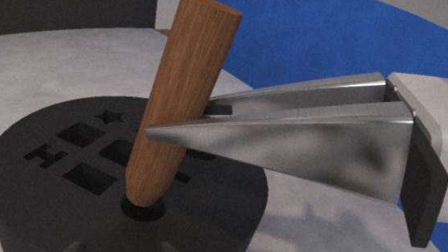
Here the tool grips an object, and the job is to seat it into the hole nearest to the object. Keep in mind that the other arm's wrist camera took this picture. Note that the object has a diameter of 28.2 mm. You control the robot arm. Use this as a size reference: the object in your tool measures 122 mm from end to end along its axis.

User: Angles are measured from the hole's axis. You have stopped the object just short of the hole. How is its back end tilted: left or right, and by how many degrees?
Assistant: Right, 10°
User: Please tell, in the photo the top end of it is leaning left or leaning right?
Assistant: right
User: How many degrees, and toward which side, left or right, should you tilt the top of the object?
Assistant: 10 degrees, left
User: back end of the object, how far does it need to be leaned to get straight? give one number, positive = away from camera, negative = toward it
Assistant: +4°
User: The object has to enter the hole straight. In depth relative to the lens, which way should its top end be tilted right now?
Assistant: Away from the lens
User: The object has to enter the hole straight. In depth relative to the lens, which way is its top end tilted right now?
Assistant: Toward the lens
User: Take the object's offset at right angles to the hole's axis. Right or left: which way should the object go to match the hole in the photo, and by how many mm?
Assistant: Right, 2.6 mm
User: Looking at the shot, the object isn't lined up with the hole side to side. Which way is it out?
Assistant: Left
